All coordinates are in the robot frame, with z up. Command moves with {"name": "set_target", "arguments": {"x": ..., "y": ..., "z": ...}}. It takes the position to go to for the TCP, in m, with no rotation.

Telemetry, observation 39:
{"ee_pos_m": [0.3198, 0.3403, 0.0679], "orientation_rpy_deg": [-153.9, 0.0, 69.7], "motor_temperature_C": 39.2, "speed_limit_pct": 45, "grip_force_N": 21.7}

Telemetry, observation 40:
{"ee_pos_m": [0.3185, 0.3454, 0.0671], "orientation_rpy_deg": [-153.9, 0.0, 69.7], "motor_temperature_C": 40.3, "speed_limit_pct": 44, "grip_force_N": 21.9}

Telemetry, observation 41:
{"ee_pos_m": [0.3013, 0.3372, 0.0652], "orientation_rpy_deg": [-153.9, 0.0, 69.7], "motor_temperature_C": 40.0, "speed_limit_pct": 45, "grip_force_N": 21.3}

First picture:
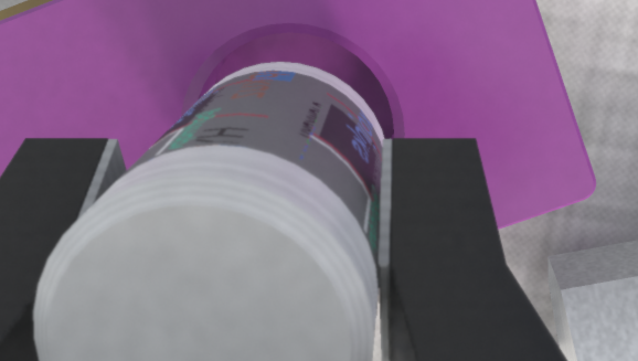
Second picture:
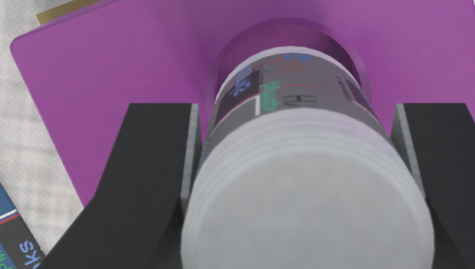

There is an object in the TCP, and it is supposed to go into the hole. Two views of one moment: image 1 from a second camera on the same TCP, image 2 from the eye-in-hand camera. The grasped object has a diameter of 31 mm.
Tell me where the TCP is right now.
[0.3013, 0.3372, 0.0652]
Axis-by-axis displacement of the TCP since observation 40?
[-0.0172, -0.0082, -0.0019]
